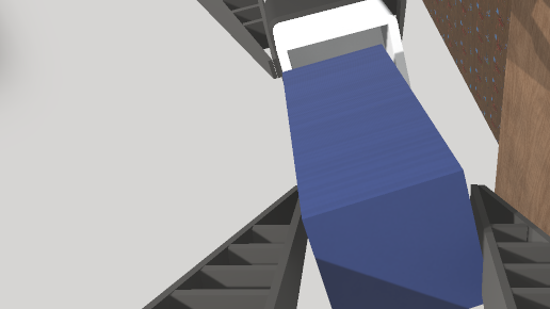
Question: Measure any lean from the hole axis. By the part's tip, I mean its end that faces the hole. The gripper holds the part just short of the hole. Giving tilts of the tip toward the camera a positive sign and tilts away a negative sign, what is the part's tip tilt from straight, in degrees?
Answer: -3°
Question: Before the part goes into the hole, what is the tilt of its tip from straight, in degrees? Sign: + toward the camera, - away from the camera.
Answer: -3°
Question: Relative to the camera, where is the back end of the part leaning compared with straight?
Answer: Toward the camera
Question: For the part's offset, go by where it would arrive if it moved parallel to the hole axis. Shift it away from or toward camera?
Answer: Toward
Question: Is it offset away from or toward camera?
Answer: Away
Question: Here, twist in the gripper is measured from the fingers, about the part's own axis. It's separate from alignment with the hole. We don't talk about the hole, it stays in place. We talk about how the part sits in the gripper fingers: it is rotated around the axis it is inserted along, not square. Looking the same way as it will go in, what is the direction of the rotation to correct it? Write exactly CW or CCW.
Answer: CW
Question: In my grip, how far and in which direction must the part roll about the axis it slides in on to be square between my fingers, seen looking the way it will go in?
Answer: 13° clockwise
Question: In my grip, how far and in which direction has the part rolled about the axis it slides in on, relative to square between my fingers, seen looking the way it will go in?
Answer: 13° counterclockwise
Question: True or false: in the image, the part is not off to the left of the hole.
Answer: False
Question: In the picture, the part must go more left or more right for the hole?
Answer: More right
